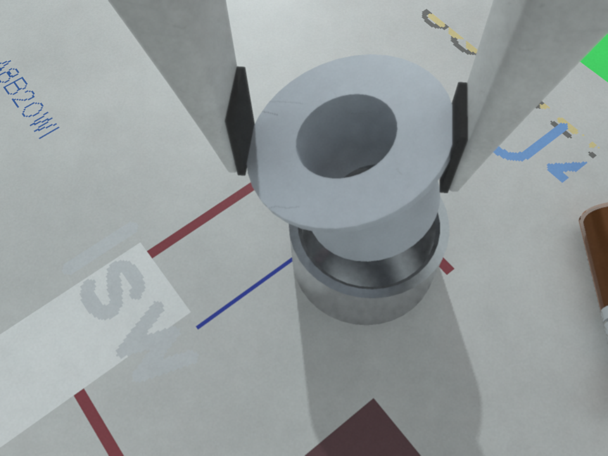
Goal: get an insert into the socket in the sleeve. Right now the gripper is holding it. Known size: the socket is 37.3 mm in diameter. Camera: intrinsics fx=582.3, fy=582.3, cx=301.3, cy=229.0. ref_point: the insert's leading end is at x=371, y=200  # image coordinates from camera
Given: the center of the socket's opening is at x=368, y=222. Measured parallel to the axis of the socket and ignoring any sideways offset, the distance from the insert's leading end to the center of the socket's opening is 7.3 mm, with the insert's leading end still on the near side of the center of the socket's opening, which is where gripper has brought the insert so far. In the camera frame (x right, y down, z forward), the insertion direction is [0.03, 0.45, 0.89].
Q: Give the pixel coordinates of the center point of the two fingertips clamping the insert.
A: x=343, y=158
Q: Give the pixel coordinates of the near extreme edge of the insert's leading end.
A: x=362, y=261
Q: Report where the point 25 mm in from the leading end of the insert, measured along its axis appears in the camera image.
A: x=349, y=145
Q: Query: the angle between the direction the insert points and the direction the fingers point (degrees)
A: 16 degrees
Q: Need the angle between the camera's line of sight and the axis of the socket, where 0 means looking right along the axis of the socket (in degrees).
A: 28 degrees
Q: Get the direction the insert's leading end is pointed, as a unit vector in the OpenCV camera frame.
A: [0.31, 0.47, 0.83]
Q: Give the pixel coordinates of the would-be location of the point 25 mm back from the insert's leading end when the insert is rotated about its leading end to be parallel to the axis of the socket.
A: x=380, y=147
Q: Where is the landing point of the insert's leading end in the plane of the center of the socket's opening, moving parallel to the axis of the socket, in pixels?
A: x=369, y=213
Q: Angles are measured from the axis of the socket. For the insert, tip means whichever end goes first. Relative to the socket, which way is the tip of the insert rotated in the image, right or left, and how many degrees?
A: Right, 16 degrees
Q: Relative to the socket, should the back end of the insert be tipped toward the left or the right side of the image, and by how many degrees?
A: Toward the right side, 16 degrees
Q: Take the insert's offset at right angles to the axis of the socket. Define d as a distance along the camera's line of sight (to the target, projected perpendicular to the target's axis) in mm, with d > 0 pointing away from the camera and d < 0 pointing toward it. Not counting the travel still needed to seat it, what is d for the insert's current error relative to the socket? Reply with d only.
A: 2.9
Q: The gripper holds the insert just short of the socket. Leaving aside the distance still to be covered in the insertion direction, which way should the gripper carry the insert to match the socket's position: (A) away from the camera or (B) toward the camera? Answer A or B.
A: B
